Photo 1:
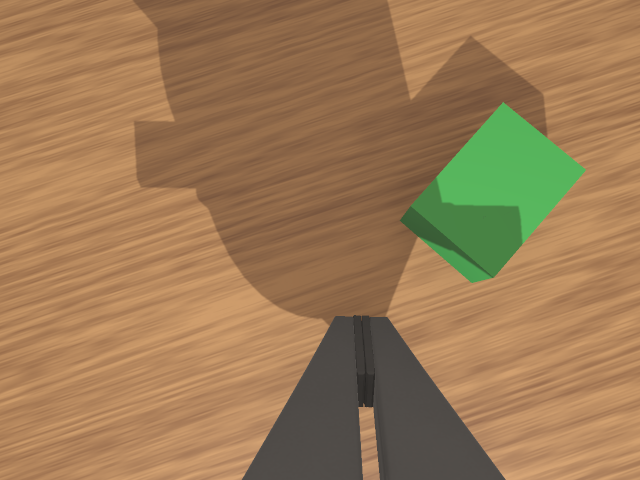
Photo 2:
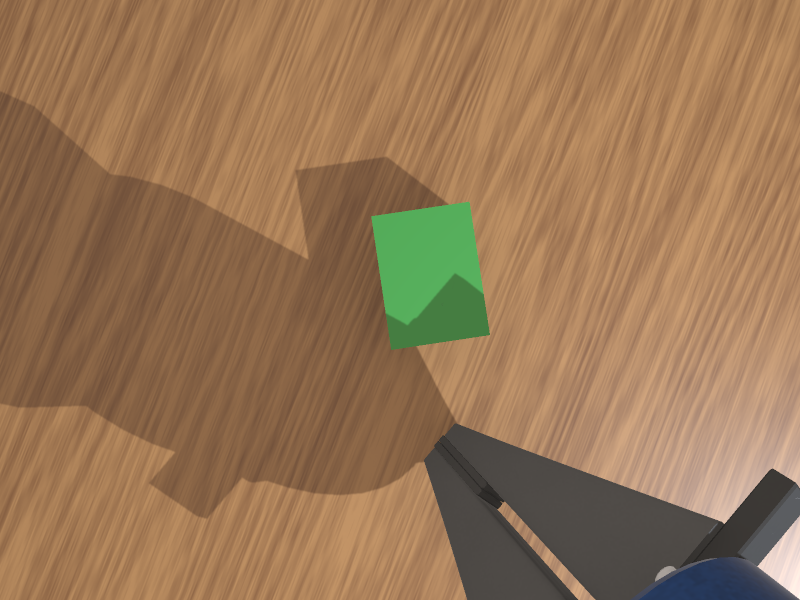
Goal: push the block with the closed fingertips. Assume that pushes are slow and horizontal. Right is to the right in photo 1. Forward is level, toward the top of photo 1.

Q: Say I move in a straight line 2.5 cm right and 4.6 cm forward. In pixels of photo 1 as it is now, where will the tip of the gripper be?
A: [439, 177]

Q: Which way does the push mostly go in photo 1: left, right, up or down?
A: up

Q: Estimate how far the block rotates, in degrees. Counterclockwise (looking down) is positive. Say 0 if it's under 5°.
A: -29

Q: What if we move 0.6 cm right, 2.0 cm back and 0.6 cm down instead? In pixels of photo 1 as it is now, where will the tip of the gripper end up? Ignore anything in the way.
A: [378, 397]

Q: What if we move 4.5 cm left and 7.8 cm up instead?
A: [99, 341]
